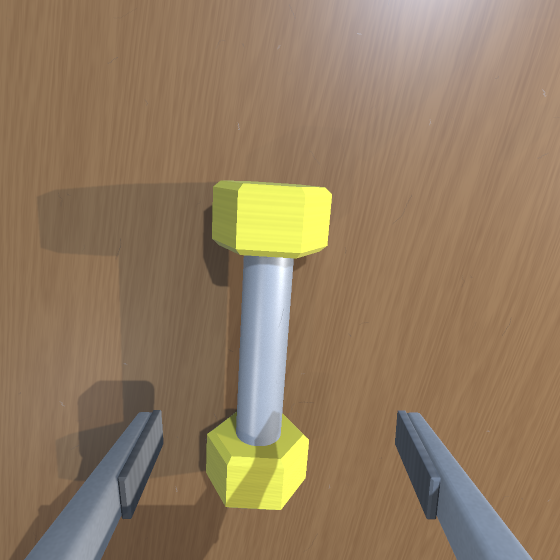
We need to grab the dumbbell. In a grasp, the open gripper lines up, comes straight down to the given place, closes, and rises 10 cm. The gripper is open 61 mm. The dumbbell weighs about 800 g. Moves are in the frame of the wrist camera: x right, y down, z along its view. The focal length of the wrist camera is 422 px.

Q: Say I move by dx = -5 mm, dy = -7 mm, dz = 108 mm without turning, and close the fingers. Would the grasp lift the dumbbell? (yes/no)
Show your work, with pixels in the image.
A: Open fingertips: (210, 339) and (328, 339)
Their height above the table: 19 mm
Way in: clear.
The fingers overlap it by 17 mm from their tips.
Width at the pads: 24 mm
Once gripped, the pads press on it head-on.
Weight: about 800 g
Center of mass: (263, 345), 1 mm horizontally from the middle of where it's gripped
The pads can hold that.
Answer: yes
